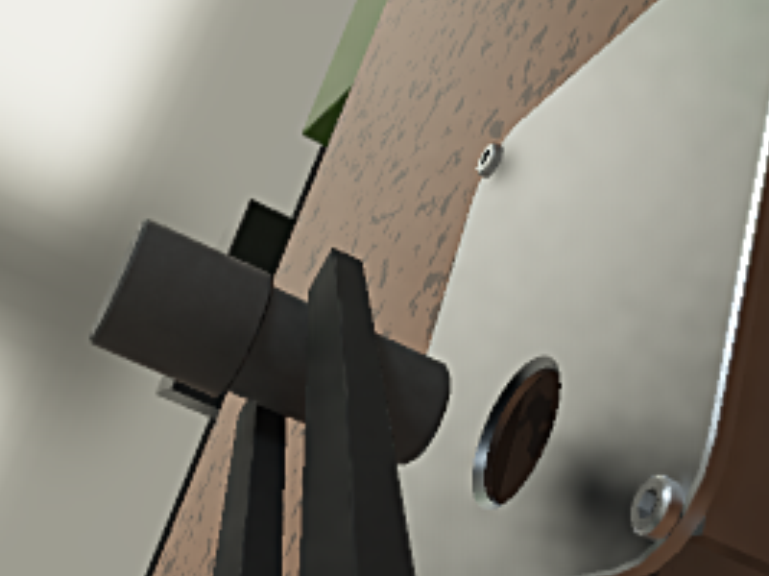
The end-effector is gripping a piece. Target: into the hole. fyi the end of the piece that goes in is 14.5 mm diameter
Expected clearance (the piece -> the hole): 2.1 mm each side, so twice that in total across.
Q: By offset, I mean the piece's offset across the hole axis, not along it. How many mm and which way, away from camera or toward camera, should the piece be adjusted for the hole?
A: 6.4 mm toward the camera.
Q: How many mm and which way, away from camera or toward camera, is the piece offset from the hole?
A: 6.4 mm away from the camera.
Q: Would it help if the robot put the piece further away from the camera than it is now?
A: No
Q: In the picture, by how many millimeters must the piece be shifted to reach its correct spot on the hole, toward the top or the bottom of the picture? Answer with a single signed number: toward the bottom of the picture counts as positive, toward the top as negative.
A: -2.7 mm
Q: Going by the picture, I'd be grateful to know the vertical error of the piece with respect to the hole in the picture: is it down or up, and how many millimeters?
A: Down, 2.7 mm
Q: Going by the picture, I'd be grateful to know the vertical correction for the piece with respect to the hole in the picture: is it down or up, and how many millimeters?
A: Up, 2.7 mm
